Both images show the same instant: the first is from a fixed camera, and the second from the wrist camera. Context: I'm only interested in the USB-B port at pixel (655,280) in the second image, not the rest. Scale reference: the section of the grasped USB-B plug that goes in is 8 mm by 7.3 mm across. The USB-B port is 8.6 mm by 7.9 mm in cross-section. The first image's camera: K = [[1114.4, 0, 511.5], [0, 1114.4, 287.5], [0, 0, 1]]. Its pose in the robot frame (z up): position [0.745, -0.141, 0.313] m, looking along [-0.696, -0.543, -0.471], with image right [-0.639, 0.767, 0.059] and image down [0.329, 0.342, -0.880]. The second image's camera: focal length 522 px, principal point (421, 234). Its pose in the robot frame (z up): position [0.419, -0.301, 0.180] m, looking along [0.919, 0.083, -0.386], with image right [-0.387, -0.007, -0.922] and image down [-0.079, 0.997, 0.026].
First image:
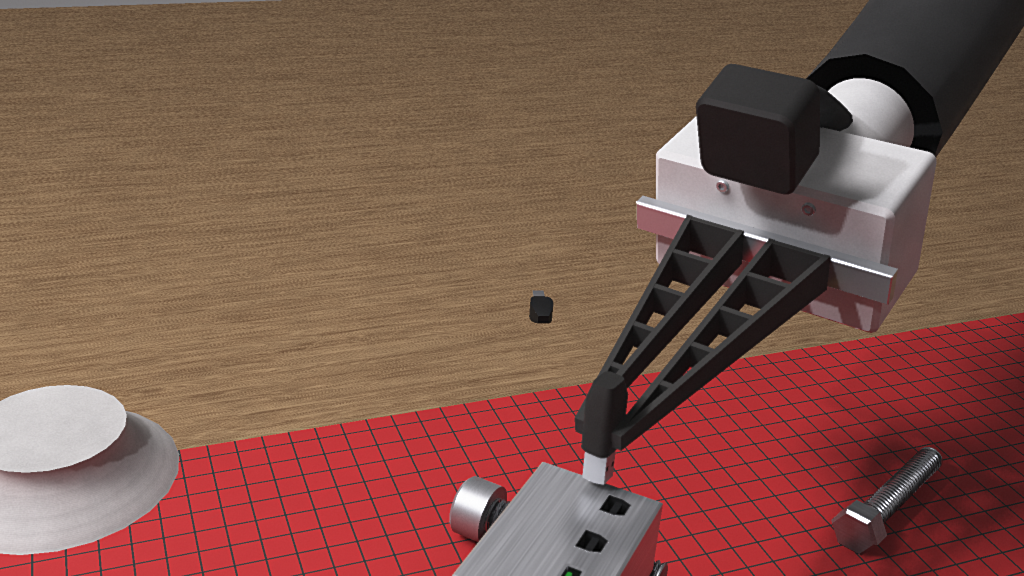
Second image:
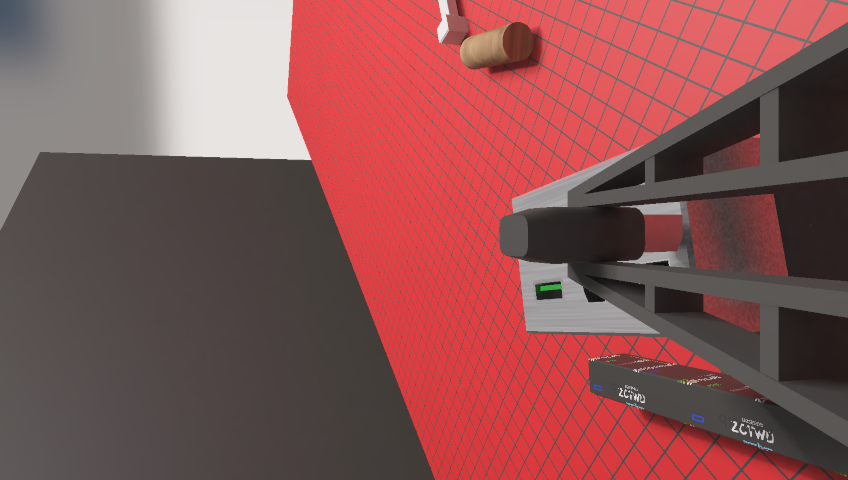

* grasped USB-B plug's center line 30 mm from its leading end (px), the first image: (606, 398)
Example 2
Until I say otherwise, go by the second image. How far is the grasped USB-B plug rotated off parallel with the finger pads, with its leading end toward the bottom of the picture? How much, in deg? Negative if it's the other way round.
-1
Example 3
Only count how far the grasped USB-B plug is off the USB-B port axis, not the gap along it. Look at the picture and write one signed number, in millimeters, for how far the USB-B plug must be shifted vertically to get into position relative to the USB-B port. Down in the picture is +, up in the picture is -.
+10 mm
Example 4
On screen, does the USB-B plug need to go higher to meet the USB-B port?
No
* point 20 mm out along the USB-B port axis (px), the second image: (581, 286)
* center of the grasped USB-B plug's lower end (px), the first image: (598, 476)
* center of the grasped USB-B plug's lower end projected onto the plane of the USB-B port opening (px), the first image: (597, 483)
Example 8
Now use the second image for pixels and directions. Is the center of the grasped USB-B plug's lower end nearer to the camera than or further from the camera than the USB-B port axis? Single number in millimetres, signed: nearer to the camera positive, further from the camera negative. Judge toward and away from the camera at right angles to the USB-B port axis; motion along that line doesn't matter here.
7
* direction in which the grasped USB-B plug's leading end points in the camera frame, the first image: [-0.05, 0.88, 0.47]
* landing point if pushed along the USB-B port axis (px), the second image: (677, 232)
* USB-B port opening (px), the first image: (615, 506)
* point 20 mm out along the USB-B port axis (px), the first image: (622, 454)
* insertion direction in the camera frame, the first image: [-0.06, 0.88, 0.47]
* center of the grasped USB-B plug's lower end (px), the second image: (666, 233)
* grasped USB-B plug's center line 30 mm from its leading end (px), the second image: (544, 235)
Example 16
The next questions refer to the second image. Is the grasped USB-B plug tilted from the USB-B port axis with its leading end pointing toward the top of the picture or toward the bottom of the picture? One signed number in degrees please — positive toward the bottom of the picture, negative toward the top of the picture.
1
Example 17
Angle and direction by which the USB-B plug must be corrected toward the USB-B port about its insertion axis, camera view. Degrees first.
9° counterclockwise
